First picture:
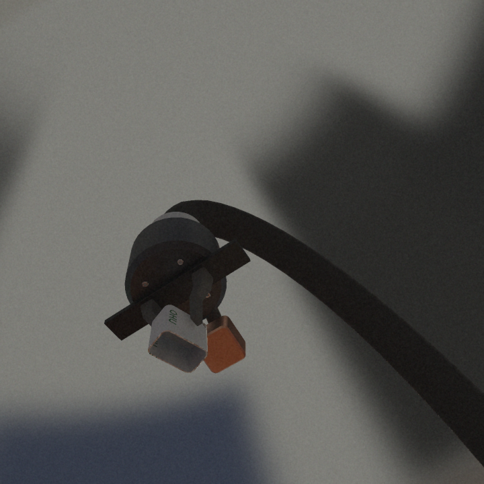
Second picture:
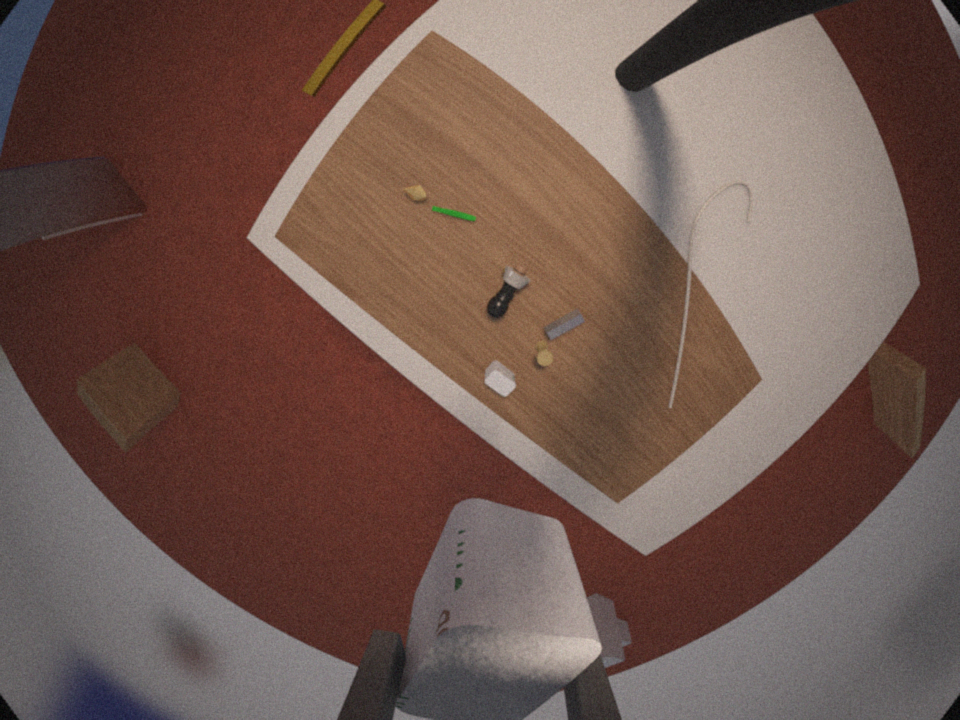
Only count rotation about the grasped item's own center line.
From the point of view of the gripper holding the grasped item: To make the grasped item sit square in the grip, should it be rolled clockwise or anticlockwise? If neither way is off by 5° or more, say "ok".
anticlockwise

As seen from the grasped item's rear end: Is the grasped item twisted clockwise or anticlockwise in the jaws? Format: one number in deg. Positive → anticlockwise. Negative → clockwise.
-20

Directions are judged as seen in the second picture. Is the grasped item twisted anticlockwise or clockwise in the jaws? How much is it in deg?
clockwise, 20°
